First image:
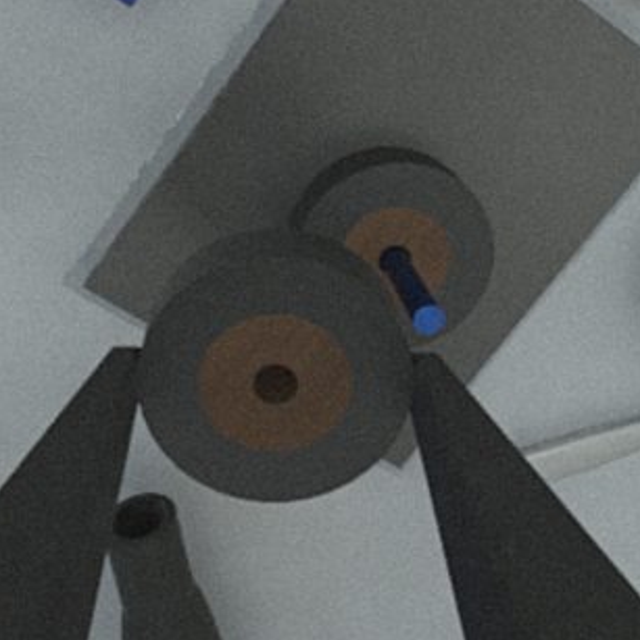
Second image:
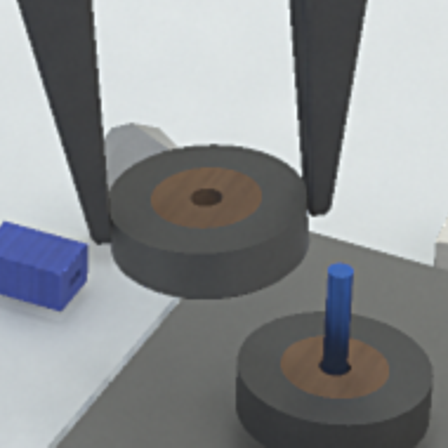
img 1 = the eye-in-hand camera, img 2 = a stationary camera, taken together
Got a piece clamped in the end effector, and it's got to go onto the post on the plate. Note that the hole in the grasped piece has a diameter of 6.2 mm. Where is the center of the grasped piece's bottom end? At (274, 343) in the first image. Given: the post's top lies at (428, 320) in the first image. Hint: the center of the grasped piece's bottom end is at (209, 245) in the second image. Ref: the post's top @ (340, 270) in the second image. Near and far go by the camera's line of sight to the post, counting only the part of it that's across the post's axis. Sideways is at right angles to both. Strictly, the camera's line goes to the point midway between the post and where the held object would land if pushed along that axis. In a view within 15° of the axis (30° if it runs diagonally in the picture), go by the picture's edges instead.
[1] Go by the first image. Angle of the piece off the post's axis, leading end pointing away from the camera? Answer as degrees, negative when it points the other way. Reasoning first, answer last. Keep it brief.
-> Leading end at (274, 343)
10 mm back along its center line: (275, 381)
If it were straight, that would be at (282, 381)
The difference has a component of 2.6 px nearer to the camera
At about 6.49 px/mm, that's 2.6 / 6.49 = 0.4 mm
Its rear end leans asin(0.4 / 10) = 2° that way, so its leading end points further from the camera
Answer: 2

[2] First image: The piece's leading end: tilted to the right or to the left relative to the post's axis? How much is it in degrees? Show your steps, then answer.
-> Leading end at (274, 343)
10 mm back along its center line: (275, 381)
If it were straight, that would be at (282, 381)
The difference has a component of 6.6 px to the left
At about 7.38 px/mm, that's 6.6 / 7.38 = 0.9 mm
Its rear end leans asin(0.9 / 10) = 5° that way, so its leading end points to the right
Answer: 5° right

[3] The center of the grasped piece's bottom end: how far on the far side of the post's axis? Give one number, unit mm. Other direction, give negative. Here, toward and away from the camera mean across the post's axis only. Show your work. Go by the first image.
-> The first image: leading end at (274, 343), post at (428, 320)
The second image: leading end at (209, 245), post at (340, 270)
Let g be the gap along the axis, d the offset away from the first image's camera, and s the offset to the right in the first image
s ≈ -23.1 mm
In the first image it looks -7.6 mm out along the axis: 0.54 g + 0.83 d + 0.13 s = -7.6
In the second image it looks 2.6 mm out along the axis: 0.84 g - 0.44 d + 0.32 s = 2.6
Solving: g = 6.7 mm, d = -9.9 mm
Answer: -9.9

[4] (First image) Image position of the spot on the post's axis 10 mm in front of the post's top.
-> (447, 353)

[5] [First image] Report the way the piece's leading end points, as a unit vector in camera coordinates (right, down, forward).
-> [-0.01, -0.24, 0.97]

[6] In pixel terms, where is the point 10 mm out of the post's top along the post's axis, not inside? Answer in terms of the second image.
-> (343, 225)

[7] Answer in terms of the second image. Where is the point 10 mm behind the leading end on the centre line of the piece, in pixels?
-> (206, 200)

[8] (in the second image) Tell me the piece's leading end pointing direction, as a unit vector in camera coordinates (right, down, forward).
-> [0.12, 0.90, 0.43]

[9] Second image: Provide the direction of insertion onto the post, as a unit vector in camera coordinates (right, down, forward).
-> [0.02, 0.90, 0.43]

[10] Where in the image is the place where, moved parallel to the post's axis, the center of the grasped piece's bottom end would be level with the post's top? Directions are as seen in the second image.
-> (208, 275)

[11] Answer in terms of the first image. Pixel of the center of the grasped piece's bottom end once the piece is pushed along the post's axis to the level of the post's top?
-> (269, 321)

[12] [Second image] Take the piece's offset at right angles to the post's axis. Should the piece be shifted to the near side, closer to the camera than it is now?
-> No

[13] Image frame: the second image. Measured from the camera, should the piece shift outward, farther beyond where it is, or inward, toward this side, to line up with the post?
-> Outward
